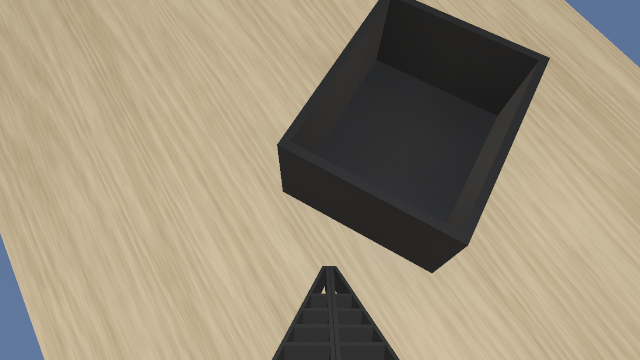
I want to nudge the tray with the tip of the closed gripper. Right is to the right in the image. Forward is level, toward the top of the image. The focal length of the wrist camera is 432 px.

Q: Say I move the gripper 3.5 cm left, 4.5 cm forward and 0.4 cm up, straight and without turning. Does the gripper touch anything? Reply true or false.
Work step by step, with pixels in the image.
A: Path of the gripper's tip: (329, 275) to (253, 177)
Height above the table: 1.5 cm to 1.9 cm
Nothing is in the way.
Answer: false

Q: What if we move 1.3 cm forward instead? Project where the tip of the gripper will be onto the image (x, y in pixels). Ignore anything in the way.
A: (328, 247)

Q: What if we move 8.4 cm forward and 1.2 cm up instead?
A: (328, 100)

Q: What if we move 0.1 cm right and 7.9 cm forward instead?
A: (330, 120)
